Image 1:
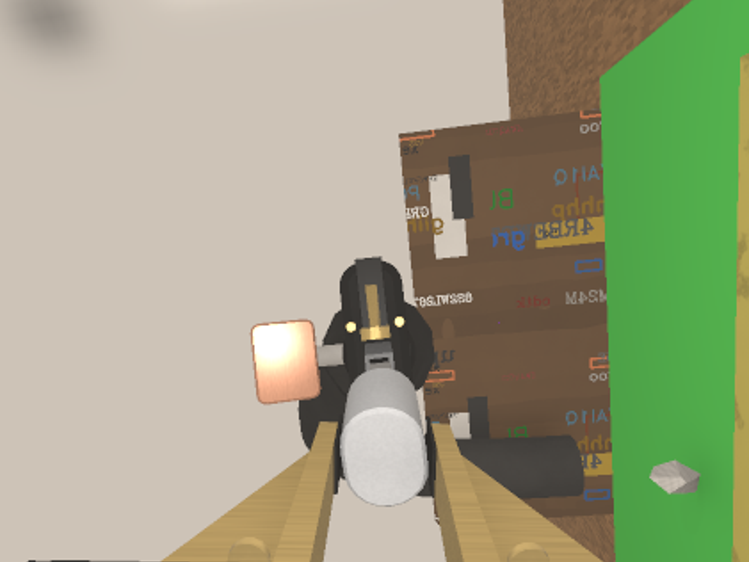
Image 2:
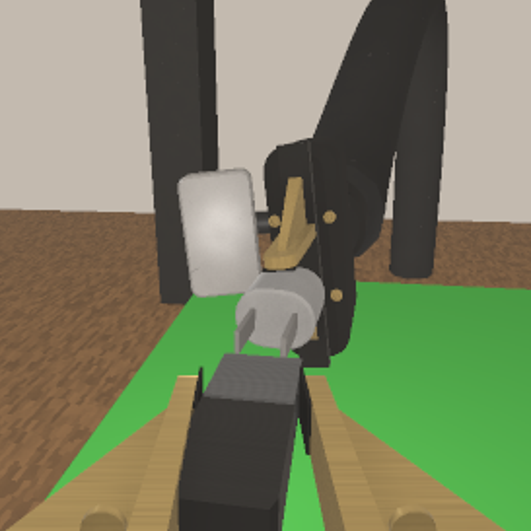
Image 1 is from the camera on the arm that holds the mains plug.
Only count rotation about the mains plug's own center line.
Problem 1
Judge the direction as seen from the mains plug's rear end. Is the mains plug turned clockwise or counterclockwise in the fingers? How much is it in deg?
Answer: 8.2° counterclockwise
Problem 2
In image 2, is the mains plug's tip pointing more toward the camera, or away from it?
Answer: toward
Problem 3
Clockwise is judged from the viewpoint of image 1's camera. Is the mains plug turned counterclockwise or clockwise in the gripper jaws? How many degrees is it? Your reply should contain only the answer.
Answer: 8.2° counterclockwise
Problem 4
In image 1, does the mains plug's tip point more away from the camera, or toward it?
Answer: away
